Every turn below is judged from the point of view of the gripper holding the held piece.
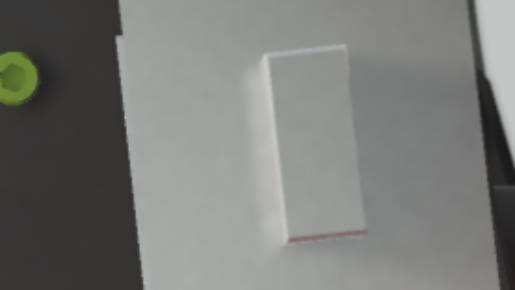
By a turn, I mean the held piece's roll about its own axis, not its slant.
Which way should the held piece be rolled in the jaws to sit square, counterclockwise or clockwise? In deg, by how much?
5.0 degrees clockwise
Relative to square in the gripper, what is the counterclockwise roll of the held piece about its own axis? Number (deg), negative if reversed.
+5.0
